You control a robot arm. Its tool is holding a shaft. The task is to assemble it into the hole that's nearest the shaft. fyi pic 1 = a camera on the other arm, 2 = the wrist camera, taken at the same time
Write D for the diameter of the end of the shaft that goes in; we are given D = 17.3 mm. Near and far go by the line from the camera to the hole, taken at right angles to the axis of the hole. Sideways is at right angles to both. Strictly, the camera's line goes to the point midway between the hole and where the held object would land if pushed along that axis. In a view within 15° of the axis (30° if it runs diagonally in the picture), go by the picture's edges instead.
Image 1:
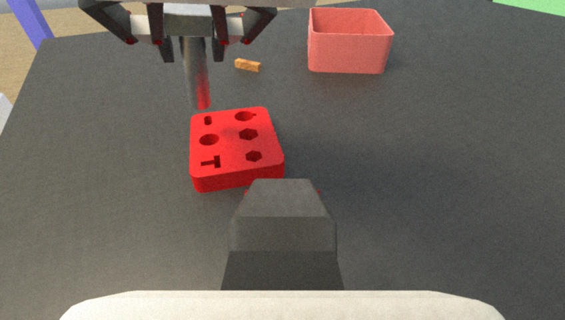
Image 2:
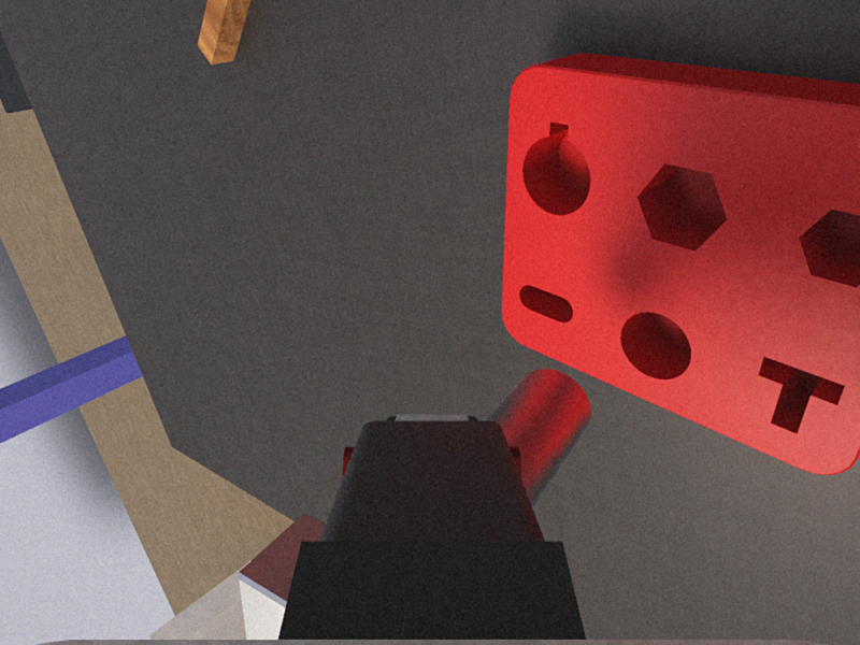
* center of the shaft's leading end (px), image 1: (200, 103)
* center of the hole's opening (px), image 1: (209, 139)
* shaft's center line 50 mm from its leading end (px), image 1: (193, 46)
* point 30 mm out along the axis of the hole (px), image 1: (202, 110)
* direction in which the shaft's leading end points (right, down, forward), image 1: [-0.15, 0.60, 0.78]
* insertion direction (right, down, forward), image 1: [-0.01, 0.74, 0.67]
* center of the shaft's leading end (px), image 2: (552, 404)
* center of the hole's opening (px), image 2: (654, 346)
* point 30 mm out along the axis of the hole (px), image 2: (589, 405)
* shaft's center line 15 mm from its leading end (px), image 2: (524, 440)
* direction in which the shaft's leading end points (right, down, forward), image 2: [0.52, -0.37, 0.77]
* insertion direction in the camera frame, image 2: [0.68, -0.39, 0.62]
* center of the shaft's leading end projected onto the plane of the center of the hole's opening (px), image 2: (628, 340)
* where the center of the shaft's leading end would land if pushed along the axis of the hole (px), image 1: (207, 135)
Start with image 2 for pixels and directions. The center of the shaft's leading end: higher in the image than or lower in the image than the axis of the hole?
higher
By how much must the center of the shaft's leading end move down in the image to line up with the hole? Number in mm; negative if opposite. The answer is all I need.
5.2
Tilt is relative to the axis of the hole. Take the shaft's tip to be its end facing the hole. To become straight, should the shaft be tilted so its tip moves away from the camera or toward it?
It should be tilted so its tip moves toward the camera.
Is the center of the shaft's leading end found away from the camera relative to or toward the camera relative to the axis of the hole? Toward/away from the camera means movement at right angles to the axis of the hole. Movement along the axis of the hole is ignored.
away
